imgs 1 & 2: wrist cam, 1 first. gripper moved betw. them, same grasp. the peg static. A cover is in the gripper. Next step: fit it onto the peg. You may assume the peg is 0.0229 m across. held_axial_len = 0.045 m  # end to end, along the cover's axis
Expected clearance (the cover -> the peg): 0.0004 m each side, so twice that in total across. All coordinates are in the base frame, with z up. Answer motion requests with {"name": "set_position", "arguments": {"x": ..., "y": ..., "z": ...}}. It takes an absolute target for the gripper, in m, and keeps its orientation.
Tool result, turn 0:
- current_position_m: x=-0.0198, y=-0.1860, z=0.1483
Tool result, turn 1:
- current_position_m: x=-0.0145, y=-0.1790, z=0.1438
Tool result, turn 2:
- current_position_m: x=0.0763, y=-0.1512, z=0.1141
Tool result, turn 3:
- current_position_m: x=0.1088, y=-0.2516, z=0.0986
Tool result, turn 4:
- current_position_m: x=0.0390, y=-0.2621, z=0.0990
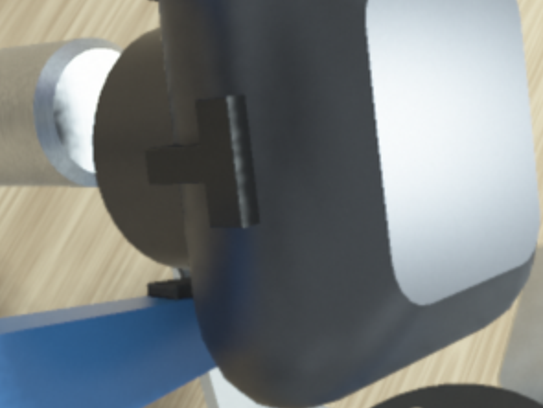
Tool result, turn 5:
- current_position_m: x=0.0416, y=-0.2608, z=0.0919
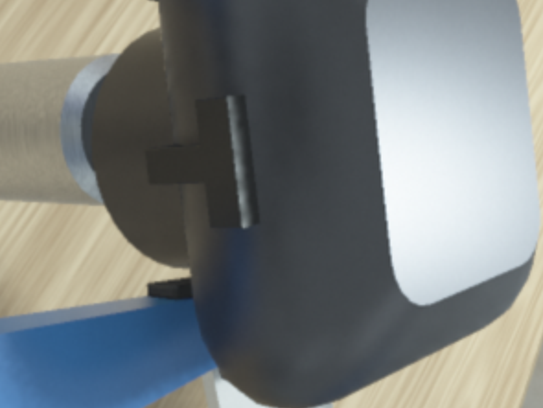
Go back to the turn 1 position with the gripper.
{"name": "set_position", "arguments": {"x": -0.0145, "y": -0.1790, "z": 0.1438}}
